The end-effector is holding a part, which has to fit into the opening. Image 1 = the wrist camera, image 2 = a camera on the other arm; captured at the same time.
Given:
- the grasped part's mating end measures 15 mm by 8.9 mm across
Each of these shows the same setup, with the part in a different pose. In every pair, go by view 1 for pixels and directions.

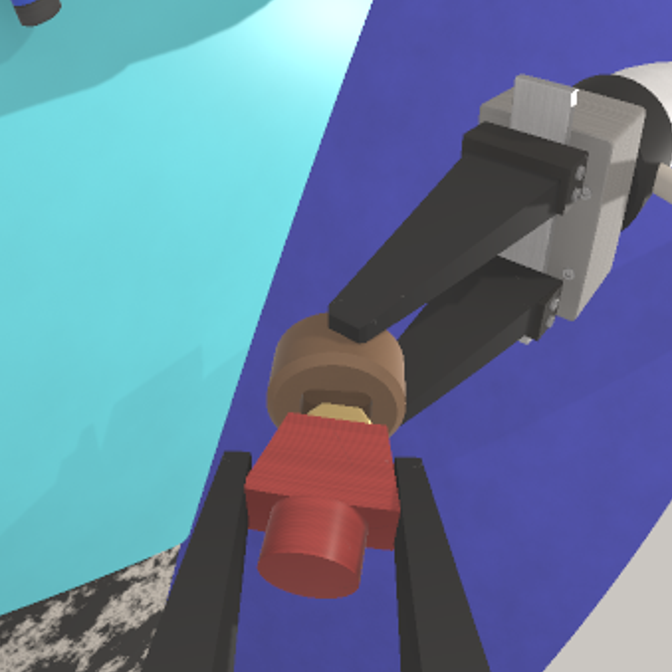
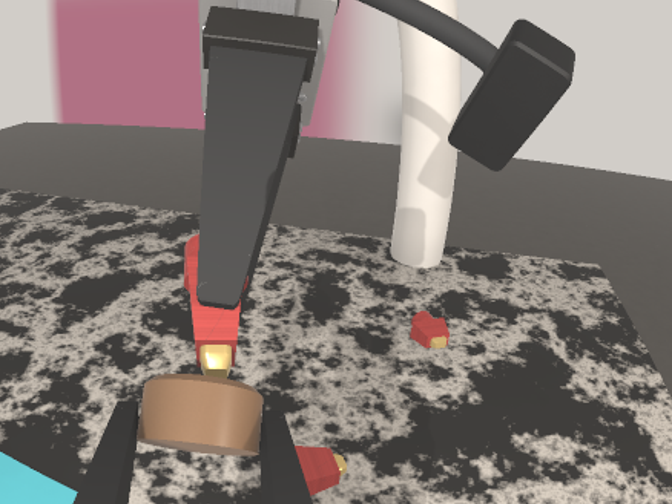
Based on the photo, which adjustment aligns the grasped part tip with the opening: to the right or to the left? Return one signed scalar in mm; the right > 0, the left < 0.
-1
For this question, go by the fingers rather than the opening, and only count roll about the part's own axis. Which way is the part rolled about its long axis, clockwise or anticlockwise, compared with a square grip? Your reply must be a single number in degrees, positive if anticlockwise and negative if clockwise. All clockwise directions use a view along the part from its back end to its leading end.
0.7
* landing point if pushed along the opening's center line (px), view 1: (341, 403)

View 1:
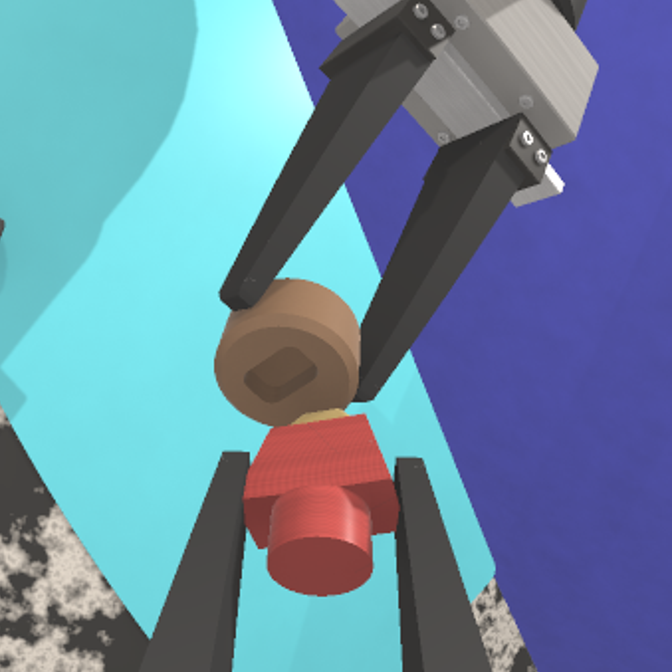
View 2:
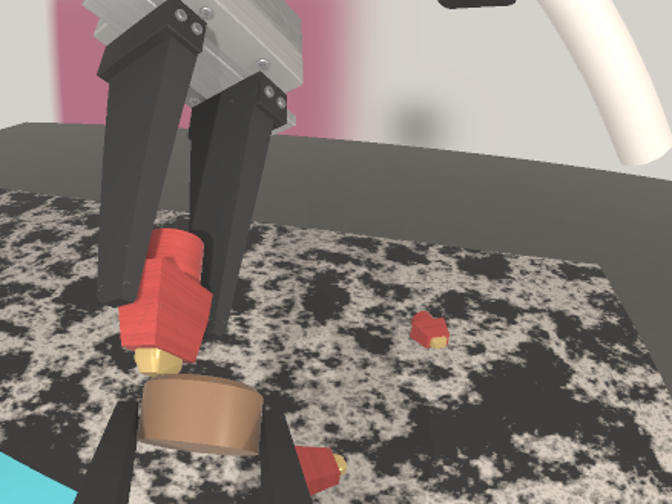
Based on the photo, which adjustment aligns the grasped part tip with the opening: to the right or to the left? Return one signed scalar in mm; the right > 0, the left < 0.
-12
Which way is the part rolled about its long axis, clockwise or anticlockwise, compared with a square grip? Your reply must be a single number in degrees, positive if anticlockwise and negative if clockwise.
15.0
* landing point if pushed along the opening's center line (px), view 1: (324, 417)

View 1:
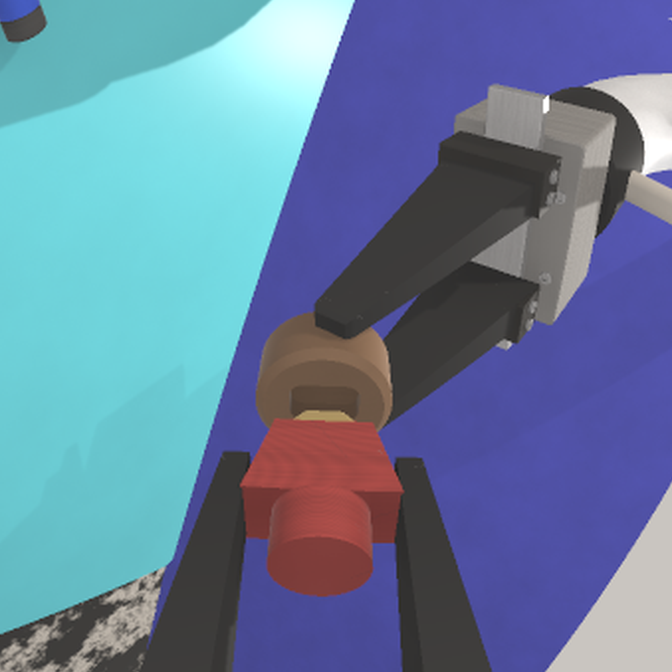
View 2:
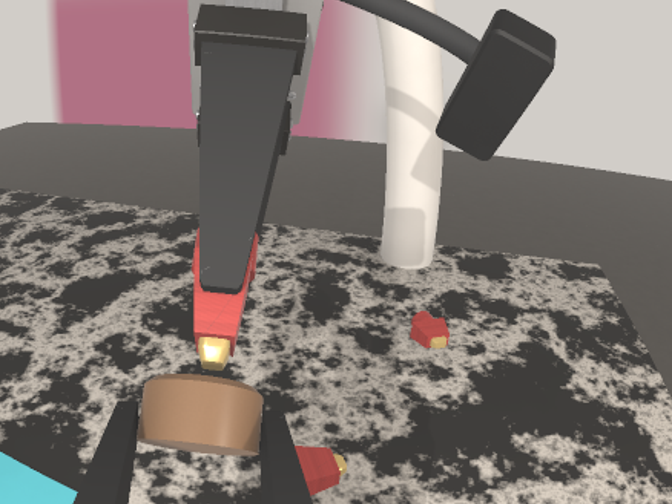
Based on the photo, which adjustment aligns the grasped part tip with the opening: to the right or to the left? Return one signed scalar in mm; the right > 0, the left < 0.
0
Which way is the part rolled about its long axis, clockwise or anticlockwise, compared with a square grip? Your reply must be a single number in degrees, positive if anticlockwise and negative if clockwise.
0.0
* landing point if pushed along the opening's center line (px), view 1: (324, 403)

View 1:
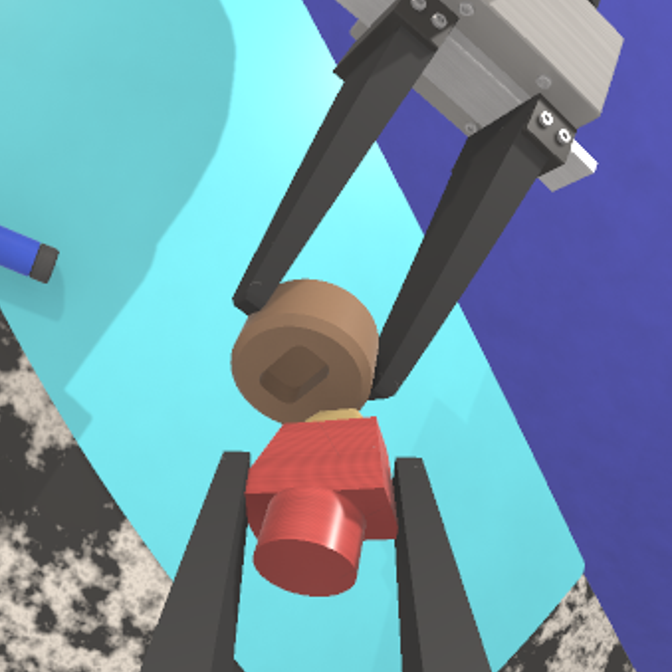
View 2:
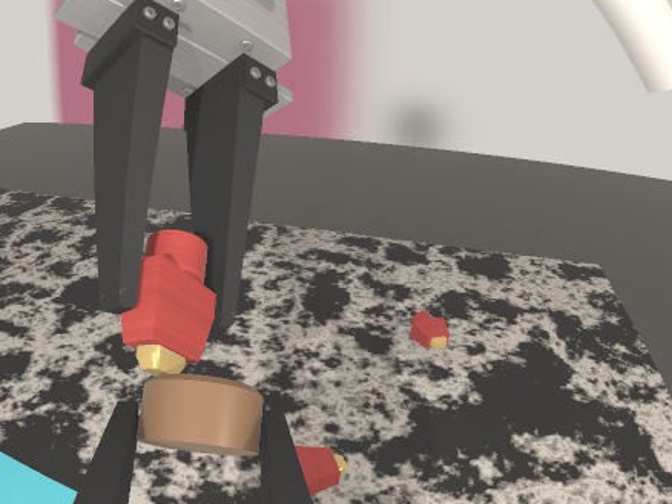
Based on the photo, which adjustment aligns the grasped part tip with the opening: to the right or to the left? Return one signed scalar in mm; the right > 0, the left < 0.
-13
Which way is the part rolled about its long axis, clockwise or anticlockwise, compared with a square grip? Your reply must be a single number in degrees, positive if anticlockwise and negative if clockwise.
17.4
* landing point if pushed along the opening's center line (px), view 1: (341, 413)
